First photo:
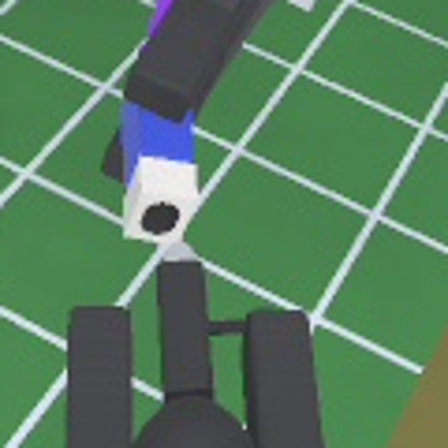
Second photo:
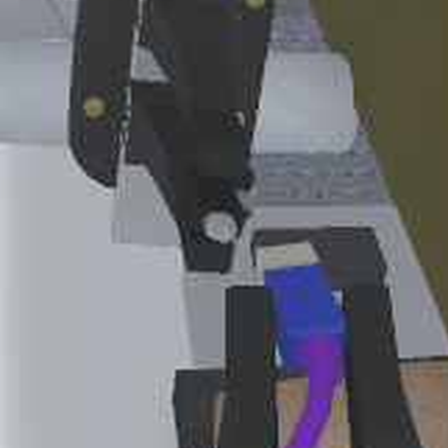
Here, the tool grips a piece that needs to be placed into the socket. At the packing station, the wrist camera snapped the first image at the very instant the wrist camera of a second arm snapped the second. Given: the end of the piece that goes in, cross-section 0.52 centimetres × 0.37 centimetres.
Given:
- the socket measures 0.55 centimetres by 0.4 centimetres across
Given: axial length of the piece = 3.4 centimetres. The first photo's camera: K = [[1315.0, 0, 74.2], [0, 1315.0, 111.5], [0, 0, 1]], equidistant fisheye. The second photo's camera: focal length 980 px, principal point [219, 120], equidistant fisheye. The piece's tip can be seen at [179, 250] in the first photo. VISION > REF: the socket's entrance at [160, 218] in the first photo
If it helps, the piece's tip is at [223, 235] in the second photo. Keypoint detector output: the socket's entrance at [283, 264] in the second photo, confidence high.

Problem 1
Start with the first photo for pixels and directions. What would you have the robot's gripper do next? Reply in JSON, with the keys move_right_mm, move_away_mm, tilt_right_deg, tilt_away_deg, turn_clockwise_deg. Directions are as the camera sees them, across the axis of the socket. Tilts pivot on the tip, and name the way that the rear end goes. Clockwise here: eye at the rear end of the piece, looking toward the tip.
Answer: {"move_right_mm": -2.0, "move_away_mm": 7.4, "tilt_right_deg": -1, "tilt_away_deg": 0, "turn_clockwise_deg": 20}
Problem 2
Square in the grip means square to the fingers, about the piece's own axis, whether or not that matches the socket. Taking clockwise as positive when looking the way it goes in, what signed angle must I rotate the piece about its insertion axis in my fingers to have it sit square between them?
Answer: 8.7°
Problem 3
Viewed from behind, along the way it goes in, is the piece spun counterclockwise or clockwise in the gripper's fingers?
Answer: counterclockwise
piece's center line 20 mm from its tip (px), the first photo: [189, 403]
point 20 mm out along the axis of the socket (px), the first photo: [165, 355]
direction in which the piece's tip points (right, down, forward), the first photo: [0.00, -0.70, 0.72]
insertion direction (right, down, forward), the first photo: [0.01, -0.70, 0.72]
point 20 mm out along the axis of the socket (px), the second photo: [261, 208]
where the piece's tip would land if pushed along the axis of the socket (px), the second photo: [233, 269]
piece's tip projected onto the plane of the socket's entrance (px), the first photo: [175, 175]
